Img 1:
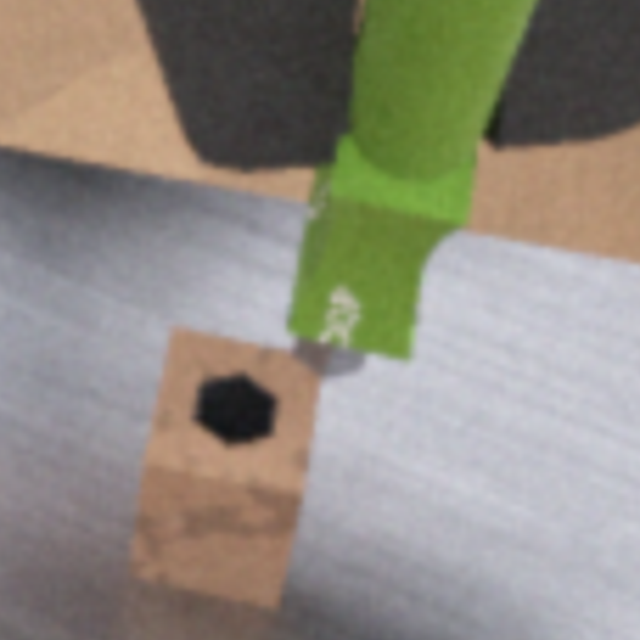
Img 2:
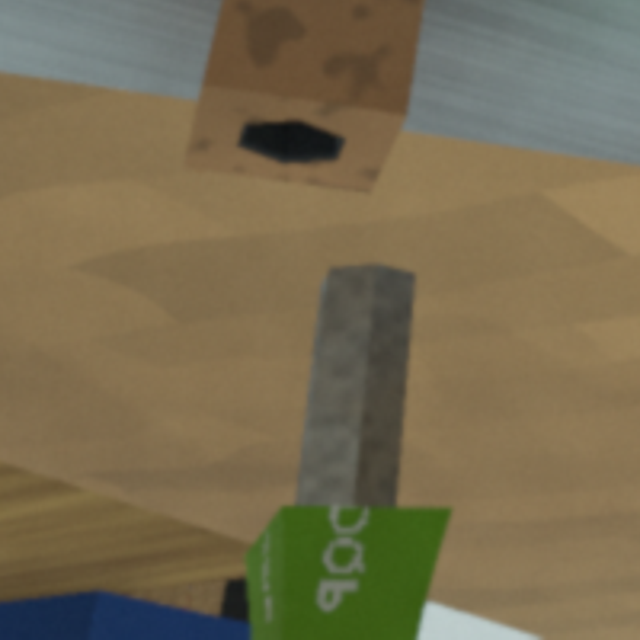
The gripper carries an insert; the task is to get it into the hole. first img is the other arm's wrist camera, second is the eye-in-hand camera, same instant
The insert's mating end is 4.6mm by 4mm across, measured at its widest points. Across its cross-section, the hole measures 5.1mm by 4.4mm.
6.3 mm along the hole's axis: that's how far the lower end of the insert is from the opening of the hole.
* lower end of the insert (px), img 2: (368, 276)
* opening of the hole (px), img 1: (235, 409)
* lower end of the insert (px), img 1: (328, 348)
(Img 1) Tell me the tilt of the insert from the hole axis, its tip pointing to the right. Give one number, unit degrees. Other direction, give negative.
-4
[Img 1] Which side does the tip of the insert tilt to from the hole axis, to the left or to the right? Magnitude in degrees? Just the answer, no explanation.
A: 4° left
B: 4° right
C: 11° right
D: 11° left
A
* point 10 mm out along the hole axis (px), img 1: (252, 312)
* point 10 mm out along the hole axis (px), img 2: (249, 355)
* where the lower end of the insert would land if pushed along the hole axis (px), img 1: (314, 408)
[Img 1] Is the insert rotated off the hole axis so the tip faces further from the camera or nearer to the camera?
further
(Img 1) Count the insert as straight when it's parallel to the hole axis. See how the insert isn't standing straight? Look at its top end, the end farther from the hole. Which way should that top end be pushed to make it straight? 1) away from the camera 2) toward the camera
1
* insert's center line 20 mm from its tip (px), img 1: (400, 145)
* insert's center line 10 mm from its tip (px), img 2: (344, 516)
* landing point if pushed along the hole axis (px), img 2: (388, 146)
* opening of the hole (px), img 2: (291, 142)
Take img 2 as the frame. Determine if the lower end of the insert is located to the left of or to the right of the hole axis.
right
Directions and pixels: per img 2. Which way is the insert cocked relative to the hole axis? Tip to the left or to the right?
left
